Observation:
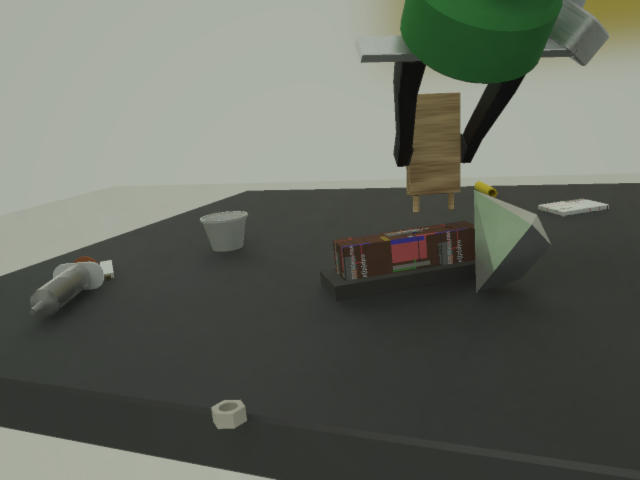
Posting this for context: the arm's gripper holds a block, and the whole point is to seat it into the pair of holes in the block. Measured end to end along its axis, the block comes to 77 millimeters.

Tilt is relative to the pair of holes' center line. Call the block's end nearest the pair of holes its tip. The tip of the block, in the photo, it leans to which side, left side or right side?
left
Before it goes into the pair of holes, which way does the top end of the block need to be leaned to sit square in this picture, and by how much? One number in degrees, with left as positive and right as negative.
3°
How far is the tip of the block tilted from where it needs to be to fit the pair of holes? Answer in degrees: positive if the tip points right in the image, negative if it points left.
-3°
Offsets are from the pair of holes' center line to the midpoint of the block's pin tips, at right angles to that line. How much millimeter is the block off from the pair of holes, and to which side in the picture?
1.9 mm to the right
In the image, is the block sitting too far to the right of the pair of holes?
Yes
